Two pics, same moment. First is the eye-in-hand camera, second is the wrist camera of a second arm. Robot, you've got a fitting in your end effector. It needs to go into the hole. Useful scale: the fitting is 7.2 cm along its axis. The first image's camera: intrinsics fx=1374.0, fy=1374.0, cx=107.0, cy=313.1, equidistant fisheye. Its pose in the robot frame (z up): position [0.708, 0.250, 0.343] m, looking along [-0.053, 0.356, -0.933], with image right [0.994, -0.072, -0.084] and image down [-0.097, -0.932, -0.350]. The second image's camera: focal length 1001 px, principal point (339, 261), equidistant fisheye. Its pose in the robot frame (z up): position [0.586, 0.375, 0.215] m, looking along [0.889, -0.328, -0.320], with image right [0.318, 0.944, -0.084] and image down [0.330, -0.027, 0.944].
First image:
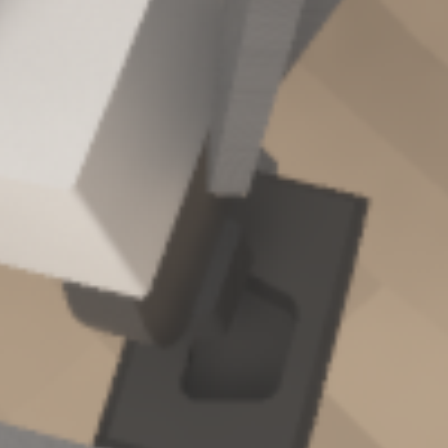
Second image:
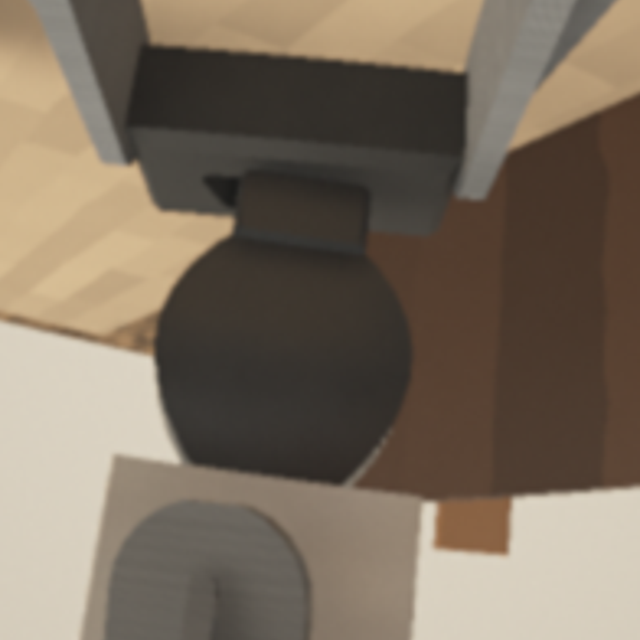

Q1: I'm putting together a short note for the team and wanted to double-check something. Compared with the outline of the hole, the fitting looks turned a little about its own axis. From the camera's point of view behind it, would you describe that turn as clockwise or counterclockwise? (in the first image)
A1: Clockwise
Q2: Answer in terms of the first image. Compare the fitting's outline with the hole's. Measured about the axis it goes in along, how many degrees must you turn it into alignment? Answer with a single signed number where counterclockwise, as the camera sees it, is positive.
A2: +4 degrees
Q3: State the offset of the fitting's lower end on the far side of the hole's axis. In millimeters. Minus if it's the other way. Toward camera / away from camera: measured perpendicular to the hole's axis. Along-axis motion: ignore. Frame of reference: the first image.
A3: 6.9
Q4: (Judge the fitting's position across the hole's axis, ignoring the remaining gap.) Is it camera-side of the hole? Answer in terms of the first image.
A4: No.
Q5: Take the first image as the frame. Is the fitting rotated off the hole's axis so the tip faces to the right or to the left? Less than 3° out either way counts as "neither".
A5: right
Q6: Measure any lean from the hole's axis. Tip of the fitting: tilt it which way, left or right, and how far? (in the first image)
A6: 12° to the left
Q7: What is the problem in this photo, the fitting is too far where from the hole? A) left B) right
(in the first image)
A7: A
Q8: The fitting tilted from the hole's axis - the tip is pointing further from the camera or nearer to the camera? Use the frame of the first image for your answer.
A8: nearer
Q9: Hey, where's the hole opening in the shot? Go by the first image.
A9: (242, 339)
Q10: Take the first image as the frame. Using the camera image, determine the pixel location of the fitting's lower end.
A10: (205, 288)
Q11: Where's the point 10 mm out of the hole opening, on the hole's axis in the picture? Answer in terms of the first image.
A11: (243, 314)
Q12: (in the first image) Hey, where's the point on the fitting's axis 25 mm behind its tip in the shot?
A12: (161, 212)
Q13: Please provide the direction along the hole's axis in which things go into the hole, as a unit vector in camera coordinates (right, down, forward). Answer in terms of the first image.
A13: [0.08, 0.35, 0.93]
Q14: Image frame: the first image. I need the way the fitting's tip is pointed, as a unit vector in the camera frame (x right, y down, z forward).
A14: [0.28, 0.37, 0.88]
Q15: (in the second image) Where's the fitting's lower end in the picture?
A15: (304, 198)
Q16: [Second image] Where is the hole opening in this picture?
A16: (272, 197)
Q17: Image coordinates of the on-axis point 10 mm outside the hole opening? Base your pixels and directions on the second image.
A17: (265, 258)
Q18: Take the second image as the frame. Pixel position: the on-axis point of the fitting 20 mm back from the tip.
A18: (287, 317)
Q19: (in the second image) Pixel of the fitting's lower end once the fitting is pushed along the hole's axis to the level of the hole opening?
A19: (306, 183)
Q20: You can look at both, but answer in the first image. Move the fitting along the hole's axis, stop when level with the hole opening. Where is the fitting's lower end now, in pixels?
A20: (205, 294)
